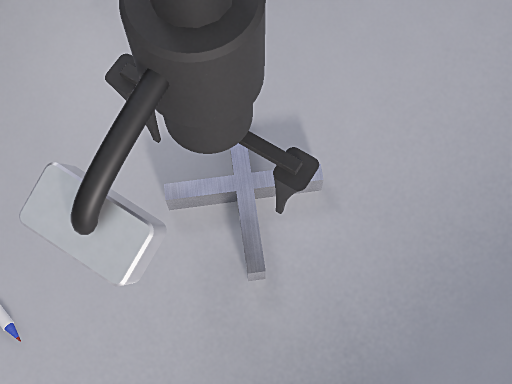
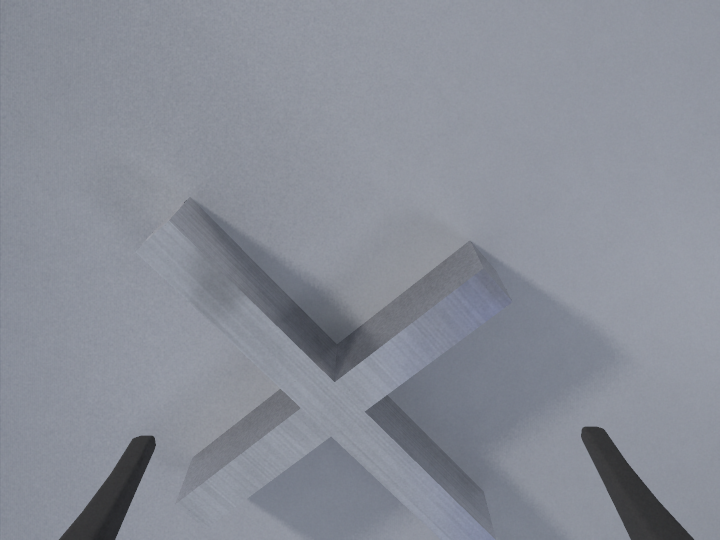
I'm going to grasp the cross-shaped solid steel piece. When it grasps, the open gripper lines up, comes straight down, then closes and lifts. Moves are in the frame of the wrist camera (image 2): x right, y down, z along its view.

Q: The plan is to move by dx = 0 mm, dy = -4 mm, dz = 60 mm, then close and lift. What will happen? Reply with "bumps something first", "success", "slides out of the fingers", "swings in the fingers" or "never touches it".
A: success

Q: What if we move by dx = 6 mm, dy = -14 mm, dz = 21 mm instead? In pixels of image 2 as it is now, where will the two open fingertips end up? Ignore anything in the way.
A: (200, 371) and (578, 363)

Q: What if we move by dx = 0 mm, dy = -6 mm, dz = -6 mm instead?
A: (147, 425) and (589, 415)

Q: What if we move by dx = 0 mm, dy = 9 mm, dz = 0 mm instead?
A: (155, 476) and (581, 468)

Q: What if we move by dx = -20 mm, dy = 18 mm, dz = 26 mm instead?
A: (114, 480) and (482, 472)

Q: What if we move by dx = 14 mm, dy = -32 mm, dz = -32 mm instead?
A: (173, 322) and (702, 311)

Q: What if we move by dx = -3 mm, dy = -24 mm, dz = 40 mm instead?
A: (186, 329) and (528, 322)
